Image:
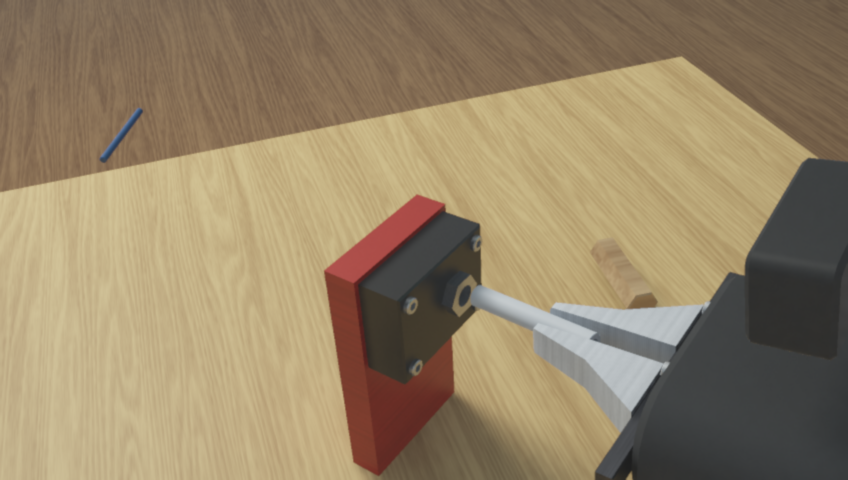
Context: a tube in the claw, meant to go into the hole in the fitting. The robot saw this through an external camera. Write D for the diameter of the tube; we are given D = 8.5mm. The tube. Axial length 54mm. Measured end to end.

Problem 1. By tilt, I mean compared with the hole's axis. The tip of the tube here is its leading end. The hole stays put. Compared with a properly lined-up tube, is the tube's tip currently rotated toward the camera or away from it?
The tip is rotated 11° away from the camera.
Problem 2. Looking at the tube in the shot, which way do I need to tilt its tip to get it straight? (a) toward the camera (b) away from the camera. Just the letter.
a
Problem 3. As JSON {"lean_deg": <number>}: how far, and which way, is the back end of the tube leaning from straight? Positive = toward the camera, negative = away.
{"lean_deg": 11}
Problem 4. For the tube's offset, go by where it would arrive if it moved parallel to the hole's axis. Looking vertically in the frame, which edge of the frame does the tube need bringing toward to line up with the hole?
The bottom edge
